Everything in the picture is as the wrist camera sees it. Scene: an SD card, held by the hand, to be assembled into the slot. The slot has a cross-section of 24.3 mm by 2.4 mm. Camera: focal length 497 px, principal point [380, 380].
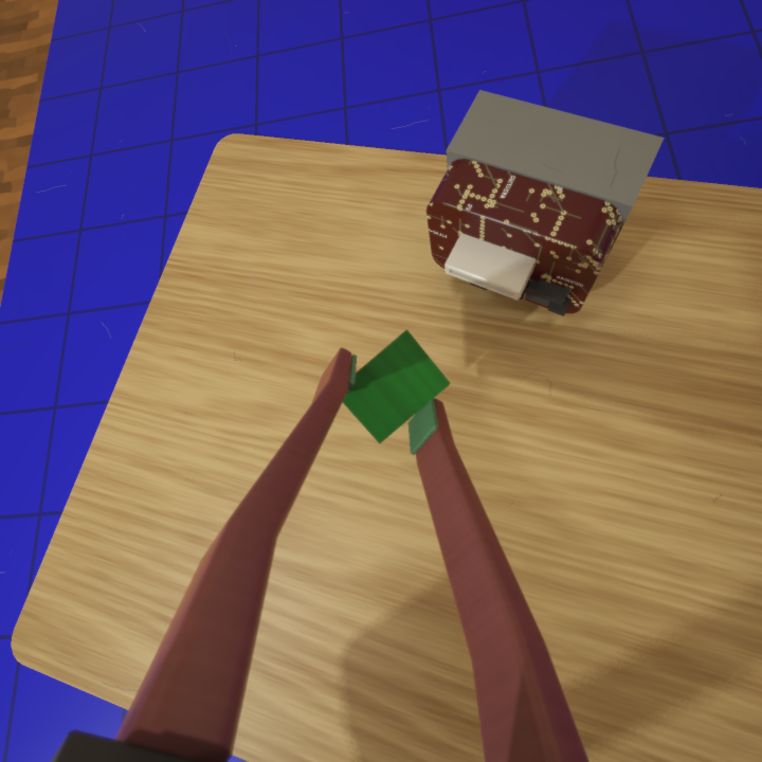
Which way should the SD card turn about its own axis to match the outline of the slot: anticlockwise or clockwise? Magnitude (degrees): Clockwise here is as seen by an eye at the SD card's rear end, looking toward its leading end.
anticlockwise, 33°
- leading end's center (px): [428, 356]
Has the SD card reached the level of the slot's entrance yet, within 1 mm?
no
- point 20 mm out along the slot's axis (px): [456, 331]
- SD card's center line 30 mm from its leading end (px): [361, 414]
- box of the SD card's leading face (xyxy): [406, 329, 450, 383]
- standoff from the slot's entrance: 32.5 mm
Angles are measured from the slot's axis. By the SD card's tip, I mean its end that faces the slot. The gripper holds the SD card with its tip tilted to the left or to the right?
The tip is tilted to the right.
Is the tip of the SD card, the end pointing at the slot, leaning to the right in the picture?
Yes
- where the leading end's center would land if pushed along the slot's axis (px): [469, 276]
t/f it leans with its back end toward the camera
false
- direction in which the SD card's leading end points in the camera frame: [0.76, -0.65, 0.00]
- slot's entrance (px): [481, 282]
